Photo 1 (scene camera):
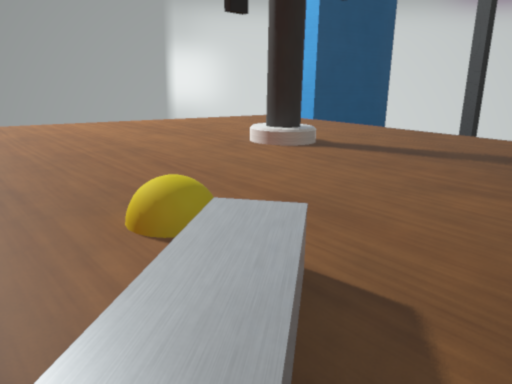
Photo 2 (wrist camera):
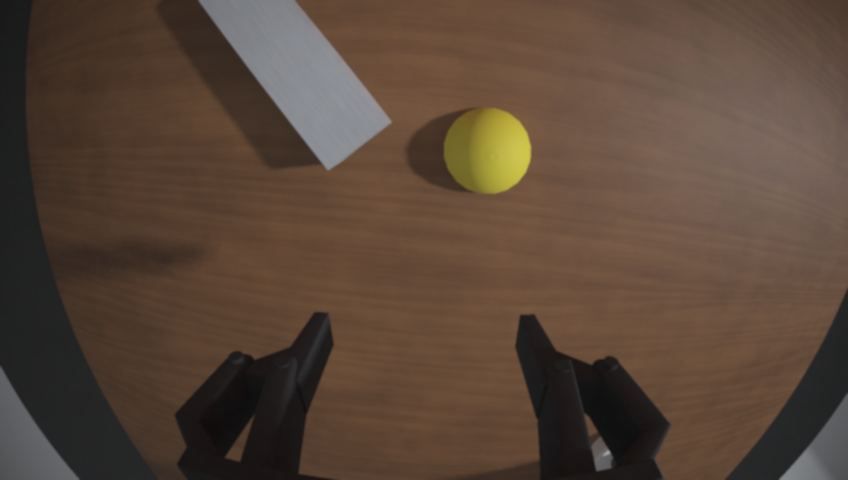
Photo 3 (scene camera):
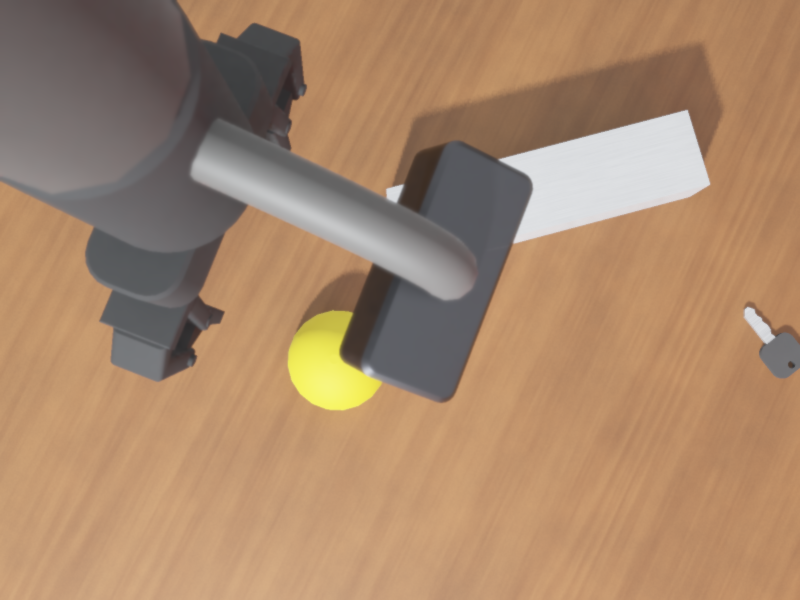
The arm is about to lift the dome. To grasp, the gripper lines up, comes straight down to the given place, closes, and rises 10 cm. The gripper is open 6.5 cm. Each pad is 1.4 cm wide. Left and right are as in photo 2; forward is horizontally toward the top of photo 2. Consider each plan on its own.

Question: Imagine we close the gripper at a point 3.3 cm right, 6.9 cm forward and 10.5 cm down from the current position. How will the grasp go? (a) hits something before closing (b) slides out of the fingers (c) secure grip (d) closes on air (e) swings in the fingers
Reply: b

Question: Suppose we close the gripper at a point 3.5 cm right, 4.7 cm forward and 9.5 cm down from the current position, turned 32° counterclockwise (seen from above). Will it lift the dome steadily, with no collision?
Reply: No
